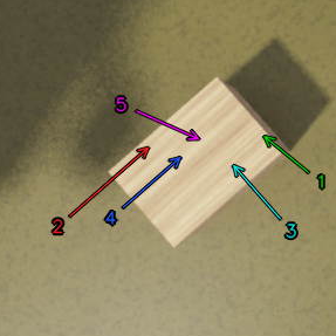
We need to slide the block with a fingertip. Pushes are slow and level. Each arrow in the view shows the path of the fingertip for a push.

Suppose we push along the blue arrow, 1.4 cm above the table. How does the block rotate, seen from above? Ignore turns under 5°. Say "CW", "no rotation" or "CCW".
CW
